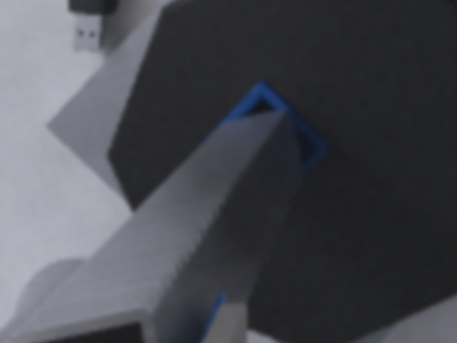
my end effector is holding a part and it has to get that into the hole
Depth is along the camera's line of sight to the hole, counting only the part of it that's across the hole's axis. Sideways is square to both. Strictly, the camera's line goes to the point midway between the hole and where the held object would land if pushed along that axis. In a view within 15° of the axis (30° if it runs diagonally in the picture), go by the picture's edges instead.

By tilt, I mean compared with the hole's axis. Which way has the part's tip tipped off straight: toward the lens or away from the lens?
Away from the lens, by 3.6°.
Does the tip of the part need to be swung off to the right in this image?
No.
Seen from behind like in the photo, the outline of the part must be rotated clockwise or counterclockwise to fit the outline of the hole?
counterclockwise
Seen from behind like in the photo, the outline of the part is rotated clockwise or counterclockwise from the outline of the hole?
clockwise
